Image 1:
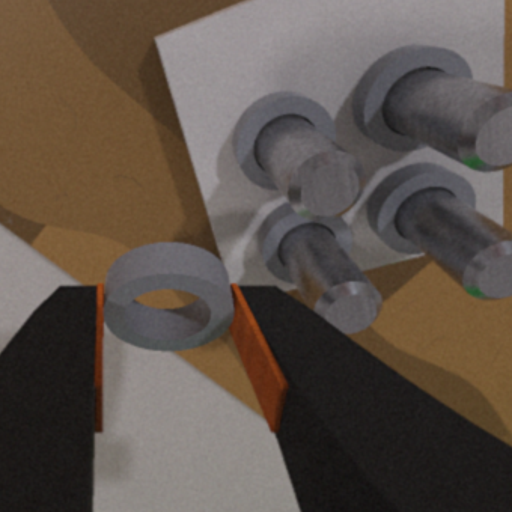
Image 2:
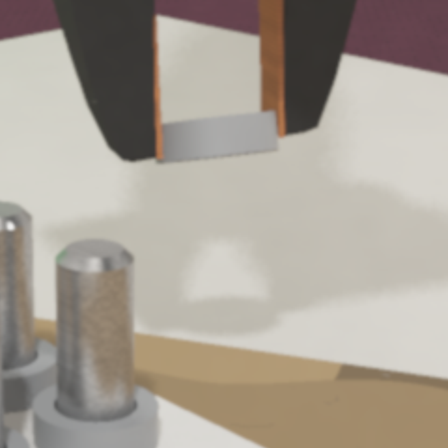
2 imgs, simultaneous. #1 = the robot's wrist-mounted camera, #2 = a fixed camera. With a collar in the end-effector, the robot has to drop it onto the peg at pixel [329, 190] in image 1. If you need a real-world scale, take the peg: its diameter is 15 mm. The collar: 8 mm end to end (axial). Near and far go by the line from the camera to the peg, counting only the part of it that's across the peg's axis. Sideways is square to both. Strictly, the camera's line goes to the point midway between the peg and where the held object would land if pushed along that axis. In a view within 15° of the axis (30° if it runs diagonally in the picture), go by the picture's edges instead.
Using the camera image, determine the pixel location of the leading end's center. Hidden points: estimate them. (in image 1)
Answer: x=166, y=284

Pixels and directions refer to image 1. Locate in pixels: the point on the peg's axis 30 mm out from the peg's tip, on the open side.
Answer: x=404, y=266

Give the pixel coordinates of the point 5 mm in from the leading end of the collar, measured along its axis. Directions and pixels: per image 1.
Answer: x=167, y=304

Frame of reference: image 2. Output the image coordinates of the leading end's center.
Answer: x=217, y=157

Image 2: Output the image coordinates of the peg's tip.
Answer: x=94, y=248

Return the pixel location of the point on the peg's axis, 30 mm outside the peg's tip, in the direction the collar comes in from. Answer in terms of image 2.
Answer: x=93, y=94

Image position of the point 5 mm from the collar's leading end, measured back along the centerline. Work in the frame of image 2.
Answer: x=214, y=132

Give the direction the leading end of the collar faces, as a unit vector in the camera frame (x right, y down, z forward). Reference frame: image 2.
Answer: [0.11, 0.99, 0.02]

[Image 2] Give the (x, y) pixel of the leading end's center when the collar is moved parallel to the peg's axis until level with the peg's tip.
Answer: x=216, y=204

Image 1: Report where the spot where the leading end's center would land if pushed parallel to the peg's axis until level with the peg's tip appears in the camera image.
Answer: x=164, y=260

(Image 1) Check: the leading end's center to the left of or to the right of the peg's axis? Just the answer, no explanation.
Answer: Left

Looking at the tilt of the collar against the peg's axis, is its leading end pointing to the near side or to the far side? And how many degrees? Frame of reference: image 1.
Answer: Near side, 16 degrees

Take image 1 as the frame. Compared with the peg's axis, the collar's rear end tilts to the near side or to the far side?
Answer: Far side
